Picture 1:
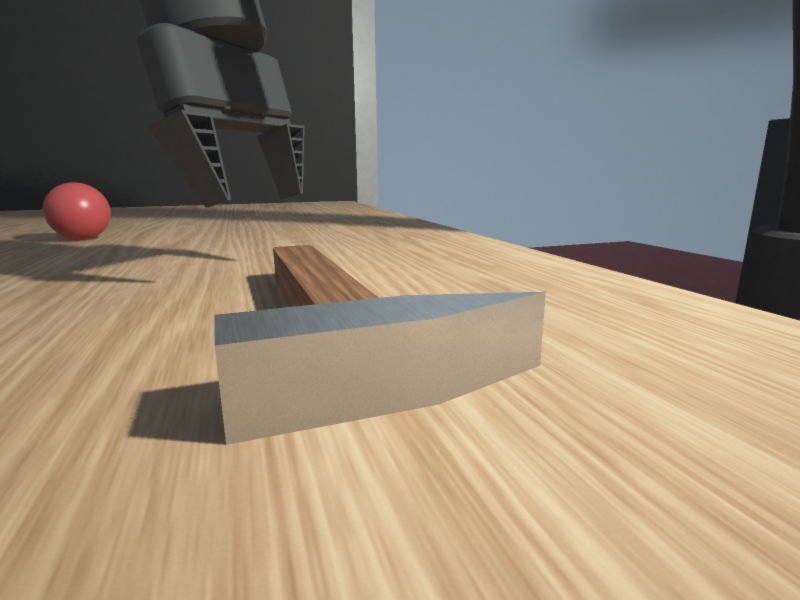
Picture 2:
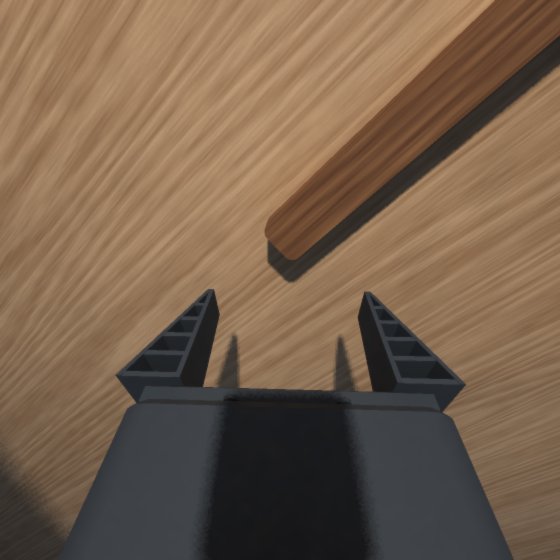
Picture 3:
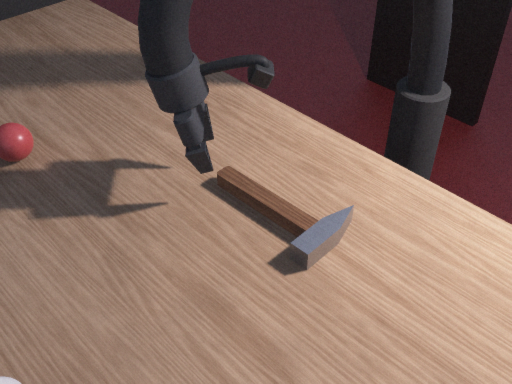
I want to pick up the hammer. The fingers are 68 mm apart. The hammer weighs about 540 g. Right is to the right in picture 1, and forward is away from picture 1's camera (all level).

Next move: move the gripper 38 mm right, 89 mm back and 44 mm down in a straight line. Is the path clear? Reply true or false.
false
